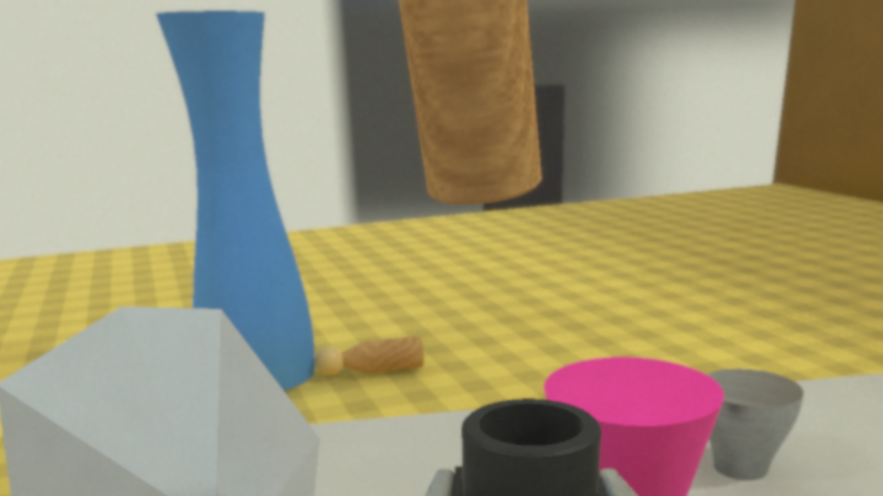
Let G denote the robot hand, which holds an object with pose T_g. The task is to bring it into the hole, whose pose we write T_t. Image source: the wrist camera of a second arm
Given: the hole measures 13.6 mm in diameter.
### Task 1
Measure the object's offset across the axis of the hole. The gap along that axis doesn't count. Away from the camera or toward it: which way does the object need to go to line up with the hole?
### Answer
away
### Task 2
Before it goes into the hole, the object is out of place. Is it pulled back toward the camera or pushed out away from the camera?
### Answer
Pulled back
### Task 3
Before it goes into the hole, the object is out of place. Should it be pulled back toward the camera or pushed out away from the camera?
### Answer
Pushed out
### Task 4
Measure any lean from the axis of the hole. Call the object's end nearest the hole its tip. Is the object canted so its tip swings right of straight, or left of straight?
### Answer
Right
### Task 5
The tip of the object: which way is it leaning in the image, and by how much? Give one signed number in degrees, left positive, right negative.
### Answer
-6°
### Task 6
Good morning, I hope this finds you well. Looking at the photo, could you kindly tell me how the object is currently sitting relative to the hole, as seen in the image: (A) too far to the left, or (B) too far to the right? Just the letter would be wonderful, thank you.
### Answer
A
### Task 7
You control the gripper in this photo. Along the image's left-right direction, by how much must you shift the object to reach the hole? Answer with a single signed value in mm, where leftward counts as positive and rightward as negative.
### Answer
-5.7 mm
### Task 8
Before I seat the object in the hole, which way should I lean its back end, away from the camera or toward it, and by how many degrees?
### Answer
Away from the camera, by 8 degrees.
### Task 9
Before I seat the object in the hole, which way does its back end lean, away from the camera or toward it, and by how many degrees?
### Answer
Toward the camera, by 8 degrees.
